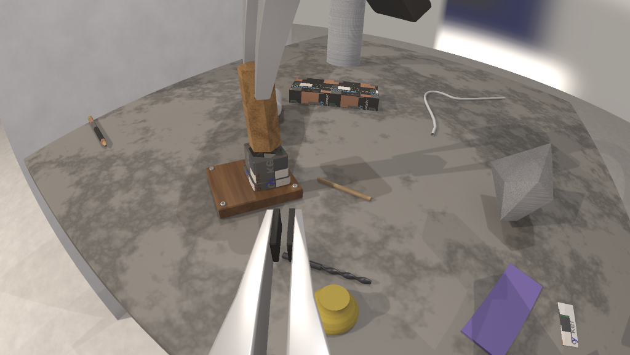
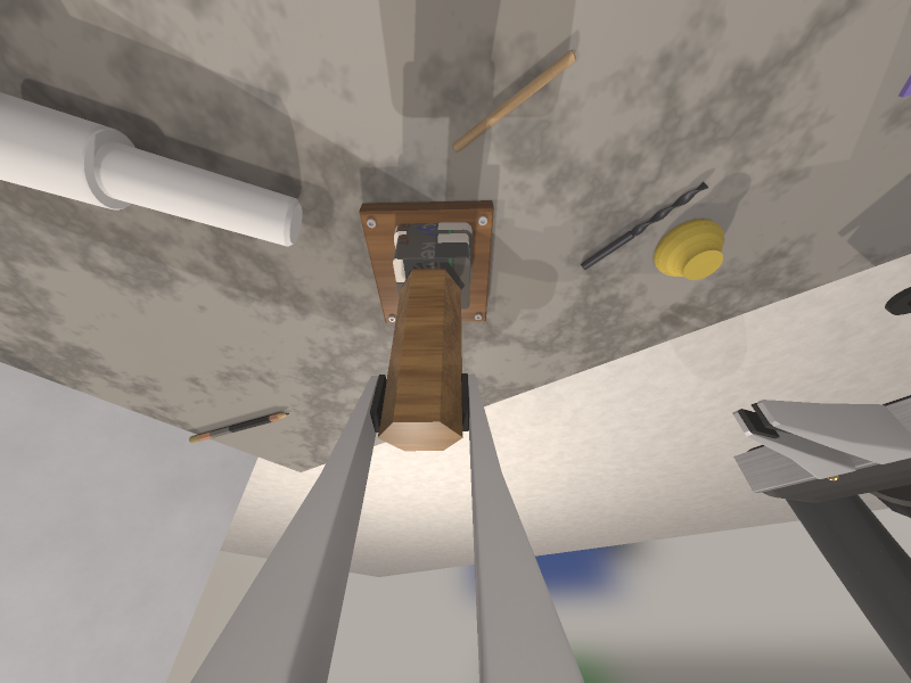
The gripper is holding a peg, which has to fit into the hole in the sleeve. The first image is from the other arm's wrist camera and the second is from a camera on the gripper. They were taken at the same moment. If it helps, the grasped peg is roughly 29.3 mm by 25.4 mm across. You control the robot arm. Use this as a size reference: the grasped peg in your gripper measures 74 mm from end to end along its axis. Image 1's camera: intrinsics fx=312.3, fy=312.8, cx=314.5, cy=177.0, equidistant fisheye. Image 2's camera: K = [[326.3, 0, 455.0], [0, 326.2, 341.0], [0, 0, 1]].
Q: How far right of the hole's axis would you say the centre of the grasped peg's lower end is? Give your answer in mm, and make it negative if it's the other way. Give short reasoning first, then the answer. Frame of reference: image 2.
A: Tip at (430, 290), hole at (433, 286)
Gap along the axis ≈ 4.1 mm
Pushed straight in, it lands at (431, 284)
Its miss has a component of 2.5 px left
Scale that way ≈ 2.04 px/mm
Offset = 2.5 / 2.04 = 1.2 mm
Final answer: -1.2

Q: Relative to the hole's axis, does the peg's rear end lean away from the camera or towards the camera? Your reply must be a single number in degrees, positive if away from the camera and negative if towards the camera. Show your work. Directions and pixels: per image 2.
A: If it were straight, the peg would be seen about 38° from end-on
It's seen about 43° from end-on
Its rear end leans 43 - 38 = 5° away from the camera, so its tip points towards the camera
Final answer: 5

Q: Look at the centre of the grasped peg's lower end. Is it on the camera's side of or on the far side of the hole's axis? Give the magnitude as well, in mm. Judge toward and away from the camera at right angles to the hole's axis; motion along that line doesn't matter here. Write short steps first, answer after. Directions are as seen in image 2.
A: Image 2: tip at (430, 290), hole at (433, 286)
Image 1: tip at (265, 144), hole at (265, 149)
Let g be the gap along the axis, d the offset away from image 2's camera, and s the offset to the right in image 2
s ≈ -1.2 mm
In image 2 it looks 2.0 mm out along the axis: 0.61 g + 0.79 d = 2.0
In image 1 it looks 4.2 mm out along the axis: 0.86 g - 0.09 d - 0.51 s = 4.2
Solving: g = 4.1 mm, d = -0.6 mm
Final answer: camera's side, 0.6 mm

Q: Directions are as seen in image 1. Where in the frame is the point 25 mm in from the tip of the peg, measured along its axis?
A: (261, 119)

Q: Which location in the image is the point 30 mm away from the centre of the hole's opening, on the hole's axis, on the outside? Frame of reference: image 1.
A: (263, 119)

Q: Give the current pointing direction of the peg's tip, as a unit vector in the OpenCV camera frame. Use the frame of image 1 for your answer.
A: [0.04, 0.79, 0.61]

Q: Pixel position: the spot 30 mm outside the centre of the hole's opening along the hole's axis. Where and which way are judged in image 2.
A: (431, 328)

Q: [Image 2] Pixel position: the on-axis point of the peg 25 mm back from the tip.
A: (427, 329)

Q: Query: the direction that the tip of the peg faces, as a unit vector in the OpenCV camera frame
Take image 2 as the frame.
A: [0.00, -0.79, 0.62]

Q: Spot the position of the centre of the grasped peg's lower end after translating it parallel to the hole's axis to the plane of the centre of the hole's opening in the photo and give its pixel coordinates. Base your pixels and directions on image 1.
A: (265, 148)
